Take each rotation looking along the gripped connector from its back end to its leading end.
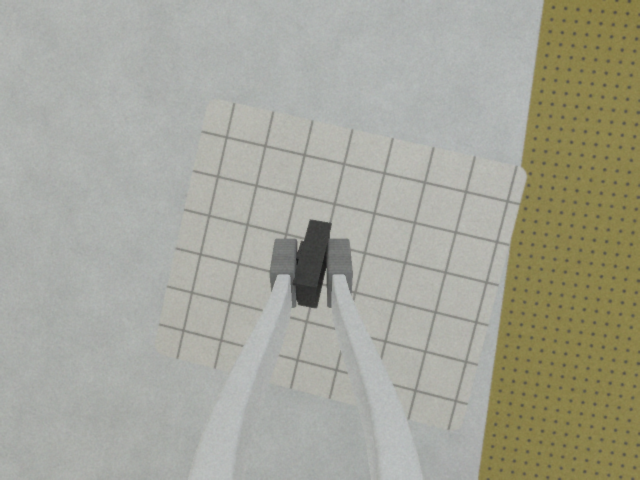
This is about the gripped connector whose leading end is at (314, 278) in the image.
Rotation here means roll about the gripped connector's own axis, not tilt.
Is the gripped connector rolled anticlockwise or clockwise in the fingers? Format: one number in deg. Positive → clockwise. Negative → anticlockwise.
12

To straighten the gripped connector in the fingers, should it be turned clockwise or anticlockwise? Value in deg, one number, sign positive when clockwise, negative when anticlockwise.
-12
